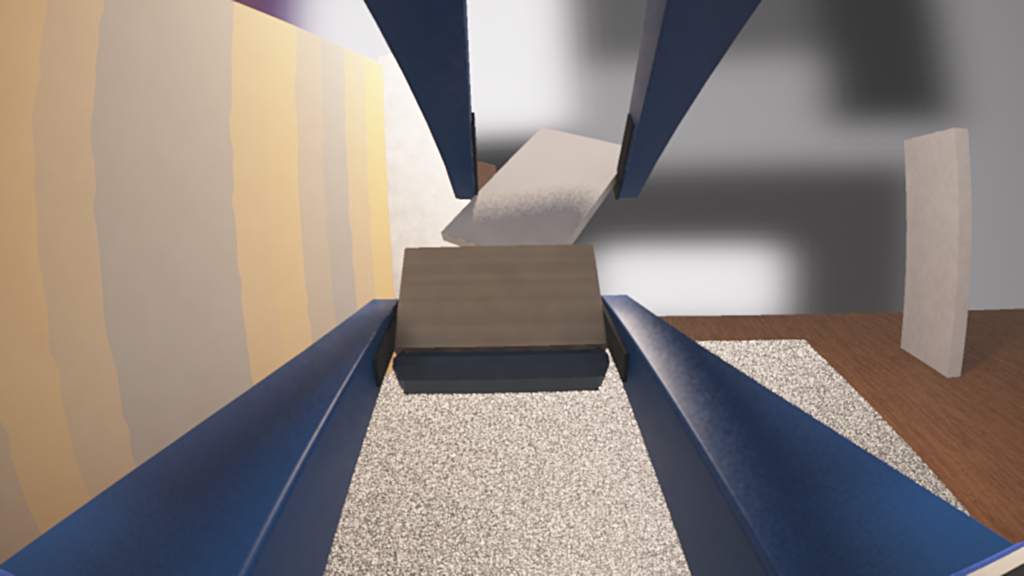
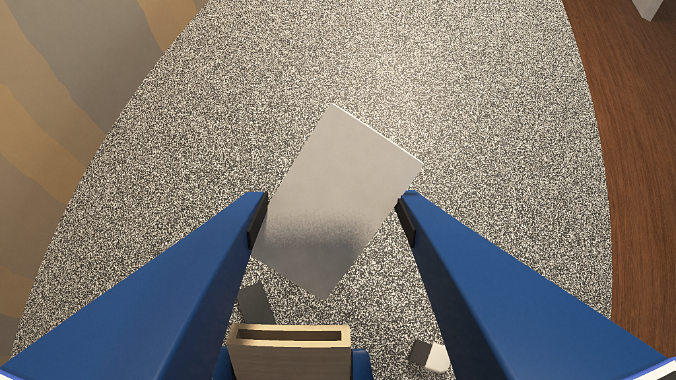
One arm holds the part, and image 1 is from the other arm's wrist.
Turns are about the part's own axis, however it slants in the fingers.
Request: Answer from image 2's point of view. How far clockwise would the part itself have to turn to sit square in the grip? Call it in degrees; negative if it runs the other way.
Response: -9.1
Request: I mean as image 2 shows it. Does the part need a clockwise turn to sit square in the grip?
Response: no
